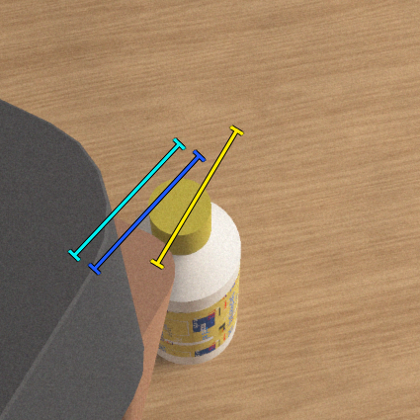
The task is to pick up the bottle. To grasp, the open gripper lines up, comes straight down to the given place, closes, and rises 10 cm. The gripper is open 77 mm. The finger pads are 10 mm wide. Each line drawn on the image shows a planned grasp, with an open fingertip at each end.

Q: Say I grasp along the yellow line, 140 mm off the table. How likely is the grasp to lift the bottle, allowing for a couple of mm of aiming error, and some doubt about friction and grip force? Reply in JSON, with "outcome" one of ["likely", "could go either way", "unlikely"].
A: {"outcome": "likely"}
